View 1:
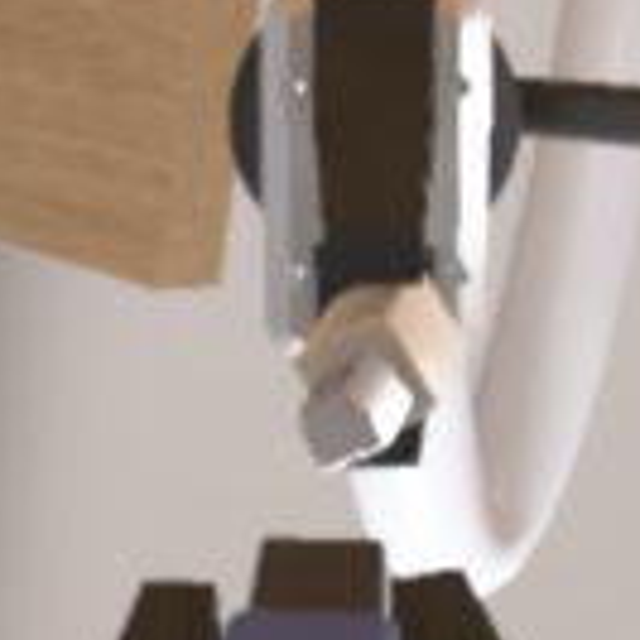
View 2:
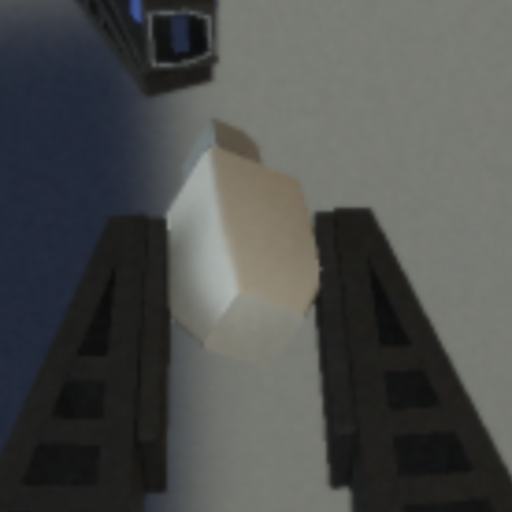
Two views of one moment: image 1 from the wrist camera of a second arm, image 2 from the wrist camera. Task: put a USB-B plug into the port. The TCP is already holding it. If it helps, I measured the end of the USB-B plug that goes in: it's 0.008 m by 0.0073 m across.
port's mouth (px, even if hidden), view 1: (323, 588)
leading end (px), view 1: (337, 431)
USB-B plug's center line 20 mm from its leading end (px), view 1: (378, 358)
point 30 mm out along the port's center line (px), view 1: (340, 440)
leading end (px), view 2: (222, 151)
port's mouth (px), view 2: (180, 37)
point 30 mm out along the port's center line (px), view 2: (199, 177)
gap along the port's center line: 26 mm
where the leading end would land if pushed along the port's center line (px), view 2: (203, 36)
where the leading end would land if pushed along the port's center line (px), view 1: (322, 557)
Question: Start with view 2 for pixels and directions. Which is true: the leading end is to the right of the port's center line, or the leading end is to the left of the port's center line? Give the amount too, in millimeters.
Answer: 3 mm right
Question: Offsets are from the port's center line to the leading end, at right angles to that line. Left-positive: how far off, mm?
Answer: -3 mm
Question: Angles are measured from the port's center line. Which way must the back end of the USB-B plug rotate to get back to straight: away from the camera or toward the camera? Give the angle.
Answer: Away from the camera, 10.6°
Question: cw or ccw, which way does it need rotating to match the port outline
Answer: ccw
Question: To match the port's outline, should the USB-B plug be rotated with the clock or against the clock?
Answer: against
